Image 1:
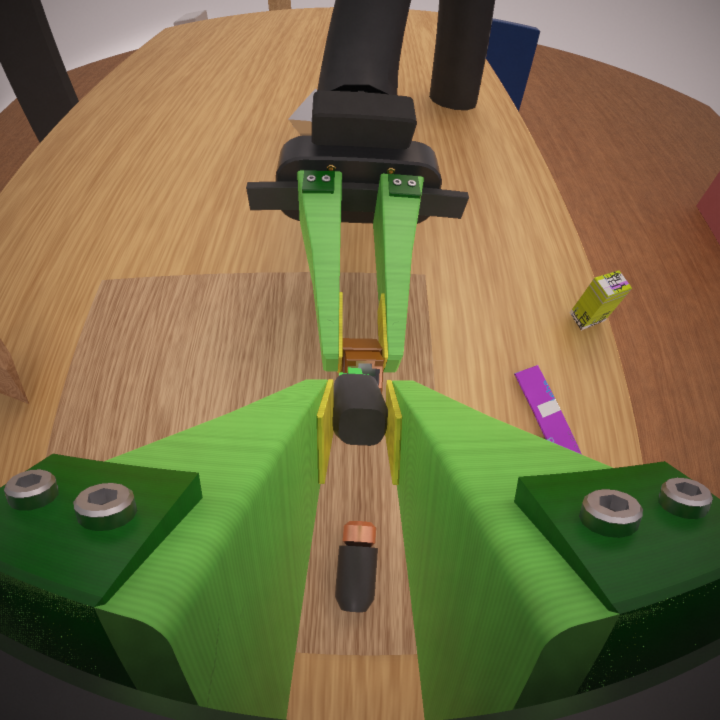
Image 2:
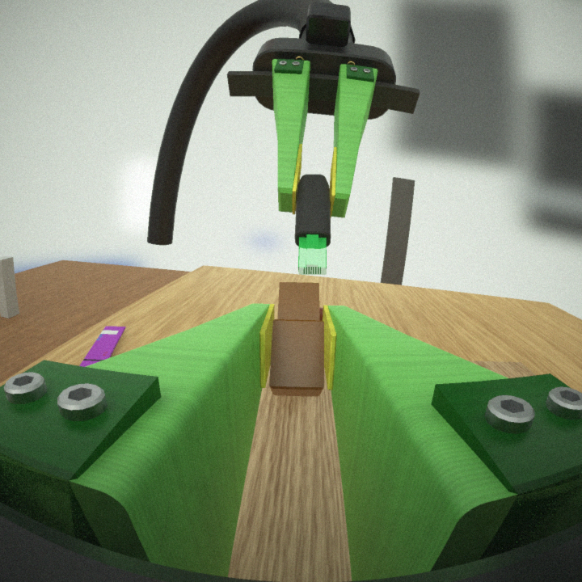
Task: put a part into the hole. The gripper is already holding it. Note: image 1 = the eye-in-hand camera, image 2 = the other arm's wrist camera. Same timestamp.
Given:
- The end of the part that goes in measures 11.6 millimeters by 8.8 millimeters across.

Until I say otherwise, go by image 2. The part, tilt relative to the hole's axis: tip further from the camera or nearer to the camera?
Further

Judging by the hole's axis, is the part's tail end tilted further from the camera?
No

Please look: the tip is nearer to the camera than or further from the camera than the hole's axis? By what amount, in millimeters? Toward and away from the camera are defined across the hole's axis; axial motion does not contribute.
0 mm

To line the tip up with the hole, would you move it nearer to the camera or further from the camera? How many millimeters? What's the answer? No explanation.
0 mm

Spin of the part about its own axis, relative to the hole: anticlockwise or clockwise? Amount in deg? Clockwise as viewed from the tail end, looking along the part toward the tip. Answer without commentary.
Clockwise, 3°

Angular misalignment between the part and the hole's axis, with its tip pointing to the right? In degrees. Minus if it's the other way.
-1
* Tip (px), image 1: (353, 381)
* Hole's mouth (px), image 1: (364, 377)
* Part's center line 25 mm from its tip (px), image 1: (356, 399)
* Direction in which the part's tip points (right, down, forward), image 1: [-0.06, -0.19, 0.98]
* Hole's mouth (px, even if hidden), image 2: (299, 290)
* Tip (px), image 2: (312, 271)
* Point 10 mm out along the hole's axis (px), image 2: (299, 269)
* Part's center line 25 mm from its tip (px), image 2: (313, 222)
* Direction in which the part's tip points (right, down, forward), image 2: [-0.05, 0.91, -0.41]
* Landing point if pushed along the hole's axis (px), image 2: (312, 290)
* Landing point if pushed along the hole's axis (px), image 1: (352, 375)

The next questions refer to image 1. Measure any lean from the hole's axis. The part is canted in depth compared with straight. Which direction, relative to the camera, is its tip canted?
Away from the camera

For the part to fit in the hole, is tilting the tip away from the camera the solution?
No
